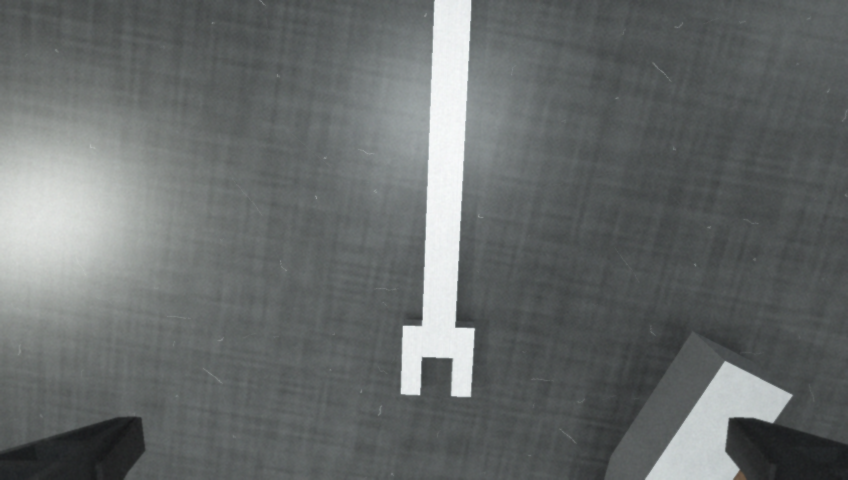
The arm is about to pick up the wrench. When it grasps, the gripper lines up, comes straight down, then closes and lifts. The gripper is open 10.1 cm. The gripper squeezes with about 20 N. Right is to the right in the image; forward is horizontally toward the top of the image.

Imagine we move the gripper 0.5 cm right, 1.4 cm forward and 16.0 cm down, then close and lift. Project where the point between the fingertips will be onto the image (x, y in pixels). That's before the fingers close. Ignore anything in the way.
[444, 200]

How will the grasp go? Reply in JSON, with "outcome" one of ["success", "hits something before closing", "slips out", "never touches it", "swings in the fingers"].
{"outcome": "success"}
